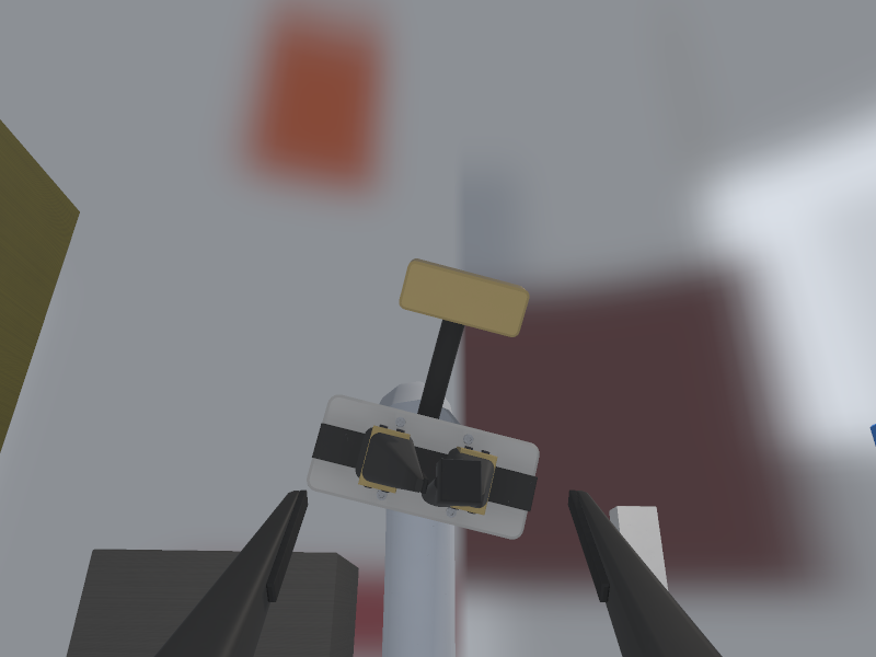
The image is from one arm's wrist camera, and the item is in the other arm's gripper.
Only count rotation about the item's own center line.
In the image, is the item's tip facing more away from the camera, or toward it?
Toward

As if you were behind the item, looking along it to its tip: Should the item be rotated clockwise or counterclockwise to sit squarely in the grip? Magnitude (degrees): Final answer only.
Counterclockwise, 11.2°

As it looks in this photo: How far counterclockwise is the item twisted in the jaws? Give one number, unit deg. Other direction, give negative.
11.2

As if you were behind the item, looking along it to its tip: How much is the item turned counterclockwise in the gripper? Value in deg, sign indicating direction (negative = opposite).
-11.2
